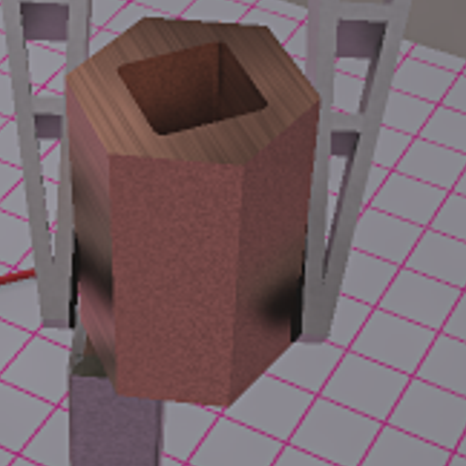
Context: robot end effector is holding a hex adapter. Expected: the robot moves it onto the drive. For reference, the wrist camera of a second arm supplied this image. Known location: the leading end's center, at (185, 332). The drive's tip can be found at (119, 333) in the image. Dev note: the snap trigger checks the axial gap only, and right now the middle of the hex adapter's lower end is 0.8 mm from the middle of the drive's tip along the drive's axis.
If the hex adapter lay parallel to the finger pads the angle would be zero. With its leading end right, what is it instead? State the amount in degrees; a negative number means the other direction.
3
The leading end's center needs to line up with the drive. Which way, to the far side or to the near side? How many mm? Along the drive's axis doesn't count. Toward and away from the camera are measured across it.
0.2 mm to the far side
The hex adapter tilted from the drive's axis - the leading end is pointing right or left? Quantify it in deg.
2 degrees right
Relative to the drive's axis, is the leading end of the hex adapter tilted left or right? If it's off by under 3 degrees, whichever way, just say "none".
none
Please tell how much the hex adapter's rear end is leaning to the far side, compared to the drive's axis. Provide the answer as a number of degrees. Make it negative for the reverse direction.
-1
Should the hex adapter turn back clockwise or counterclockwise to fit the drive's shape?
clockwise
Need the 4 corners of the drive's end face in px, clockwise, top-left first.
(85, 302), (162, 308), (156, 365), (75, 359)
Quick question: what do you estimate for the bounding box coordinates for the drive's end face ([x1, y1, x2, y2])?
[75, 302, 162, 365]
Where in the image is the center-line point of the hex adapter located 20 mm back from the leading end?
(188, 218)
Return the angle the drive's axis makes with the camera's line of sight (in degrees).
44
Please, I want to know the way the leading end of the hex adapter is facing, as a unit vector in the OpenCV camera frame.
[0.03, 0.62, 0.78]
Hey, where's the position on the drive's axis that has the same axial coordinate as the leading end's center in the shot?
(120, 329)
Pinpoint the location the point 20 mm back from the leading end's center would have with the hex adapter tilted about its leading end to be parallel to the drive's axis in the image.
(193, 216)
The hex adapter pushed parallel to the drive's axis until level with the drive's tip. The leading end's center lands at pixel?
(185, 336)
